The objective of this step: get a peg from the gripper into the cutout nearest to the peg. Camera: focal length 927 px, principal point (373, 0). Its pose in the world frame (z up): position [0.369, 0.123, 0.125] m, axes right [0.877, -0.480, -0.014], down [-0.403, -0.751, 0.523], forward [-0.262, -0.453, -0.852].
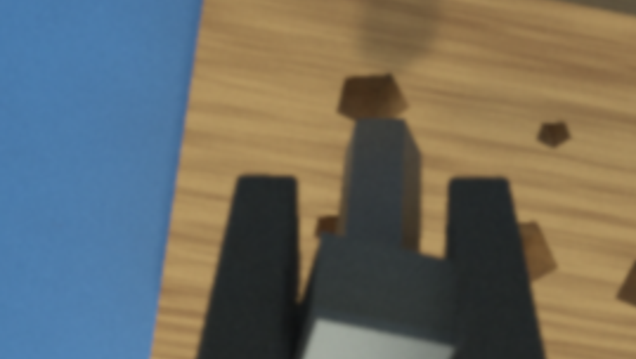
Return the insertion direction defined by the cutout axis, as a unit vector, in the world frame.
[0.00, 0.00, -1.00]

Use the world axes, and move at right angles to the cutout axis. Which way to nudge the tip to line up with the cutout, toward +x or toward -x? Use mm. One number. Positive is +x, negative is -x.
-1

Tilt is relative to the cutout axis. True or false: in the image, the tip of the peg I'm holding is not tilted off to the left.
True

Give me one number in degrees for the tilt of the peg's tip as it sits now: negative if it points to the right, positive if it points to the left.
-2°

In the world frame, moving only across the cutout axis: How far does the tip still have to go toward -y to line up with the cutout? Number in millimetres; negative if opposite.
-1
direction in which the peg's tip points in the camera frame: [0.04, -0.53, 0.85]

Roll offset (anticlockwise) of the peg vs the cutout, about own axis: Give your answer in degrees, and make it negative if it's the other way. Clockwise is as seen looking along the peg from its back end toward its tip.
-2

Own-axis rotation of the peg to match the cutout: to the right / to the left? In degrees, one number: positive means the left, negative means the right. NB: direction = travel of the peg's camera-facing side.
2
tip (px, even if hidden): (382, 142)
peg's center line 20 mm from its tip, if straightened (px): (381, 230)
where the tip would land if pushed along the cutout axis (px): (382, 103)
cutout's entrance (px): (371, 100)
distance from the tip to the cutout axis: 2 mm
